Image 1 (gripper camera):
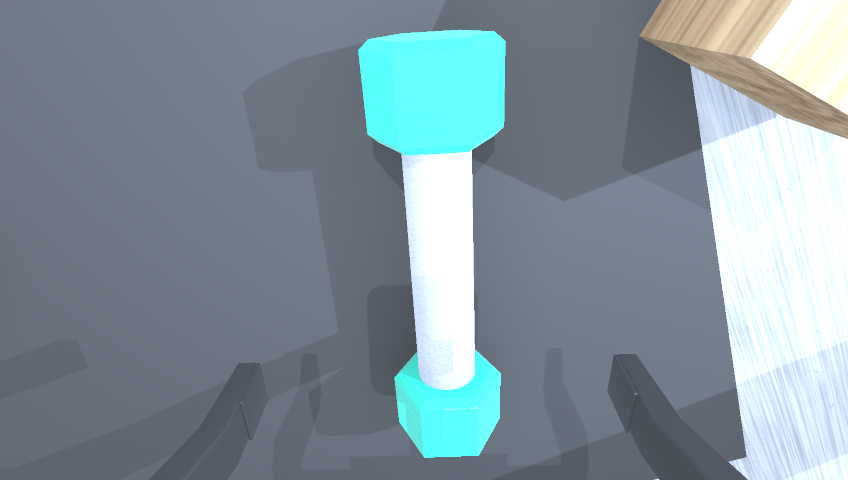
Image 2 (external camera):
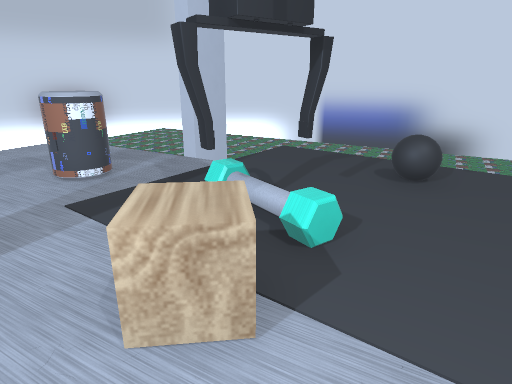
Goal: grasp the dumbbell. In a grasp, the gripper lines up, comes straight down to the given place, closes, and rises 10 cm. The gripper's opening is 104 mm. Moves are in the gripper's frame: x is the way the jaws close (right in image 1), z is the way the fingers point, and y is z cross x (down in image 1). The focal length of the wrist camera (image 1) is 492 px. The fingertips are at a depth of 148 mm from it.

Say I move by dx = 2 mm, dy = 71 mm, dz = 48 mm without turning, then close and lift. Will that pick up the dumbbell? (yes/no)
no

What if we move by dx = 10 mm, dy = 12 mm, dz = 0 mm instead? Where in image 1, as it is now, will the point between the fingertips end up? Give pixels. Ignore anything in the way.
(470, 405)

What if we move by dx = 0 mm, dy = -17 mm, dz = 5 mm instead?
(434, 321)

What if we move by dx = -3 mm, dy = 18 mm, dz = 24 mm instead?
(427, 369)

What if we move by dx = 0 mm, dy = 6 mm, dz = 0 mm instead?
(436, 392)
